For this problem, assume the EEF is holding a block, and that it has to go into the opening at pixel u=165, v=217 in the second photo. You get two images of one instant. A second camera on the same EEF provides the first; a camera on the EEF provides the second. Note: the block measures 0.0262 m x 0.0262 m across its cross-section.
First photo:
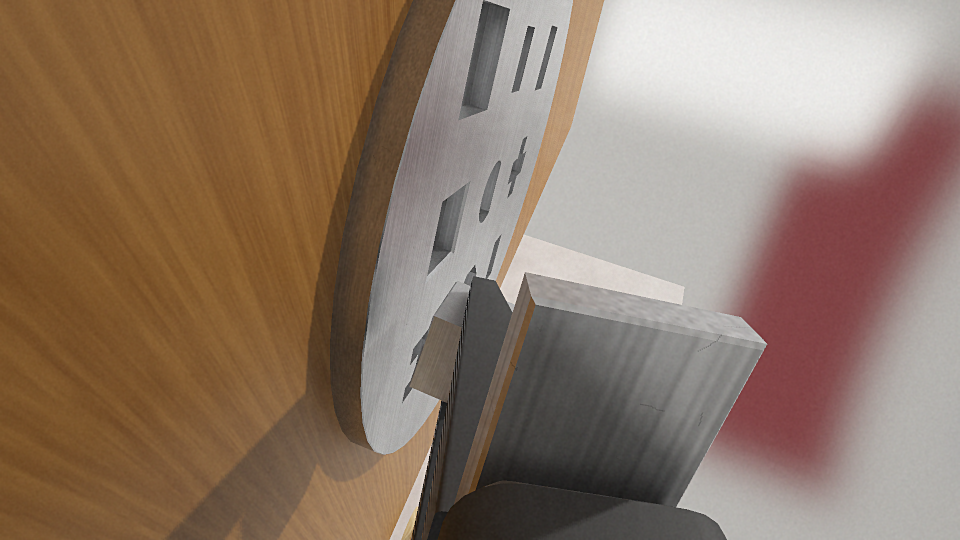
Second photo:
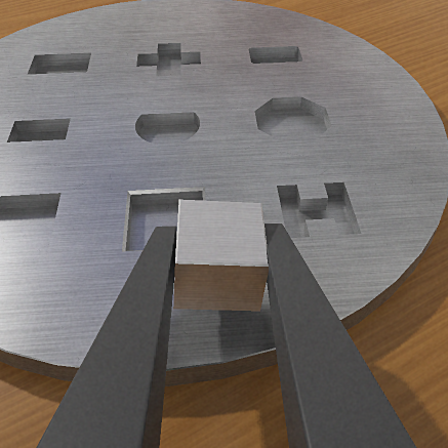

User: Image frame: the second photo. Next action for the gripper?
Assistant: Tilt the block's tail end 6° to the left and 3° toward the viewer, pivoting on its leading end. Turn it 2° anticlockwise, as seen from its tail end. Move the block 15.9 mm to the left and 39.4 mm away from the viewer. Then slide it straight in.
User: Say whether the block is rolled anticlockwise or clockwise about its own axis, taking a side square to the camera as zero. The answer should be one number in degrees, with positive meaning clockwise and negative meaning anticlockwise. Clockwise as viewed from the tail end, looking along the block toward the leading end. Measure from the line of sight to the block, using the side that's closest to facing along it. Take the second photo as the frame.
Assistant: -6
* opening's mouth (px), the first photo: [448, 230]
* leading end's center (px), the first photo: [433, 331]
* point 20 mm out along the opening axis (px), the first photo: [499, 247]
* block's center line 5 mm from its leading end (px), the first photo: [447, 337]
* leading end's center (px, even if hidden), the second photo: [216, 276]
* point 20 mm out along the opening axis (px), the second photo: [161, 179]
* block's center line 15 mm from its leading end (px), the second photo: [220, 244]
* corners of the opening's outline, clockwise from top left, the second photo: [130, 192], [202, 188], [205, 244], [125, 249]
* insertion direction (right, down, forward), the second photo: [0.00, 0.74, 0.68]
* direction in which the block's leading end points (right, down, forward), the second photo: [-0.09, 0.78, 0.62]
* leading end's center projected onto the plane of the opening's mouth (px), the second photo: [217, 298]
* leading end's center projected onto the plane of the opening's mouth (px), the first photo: [397, 317]
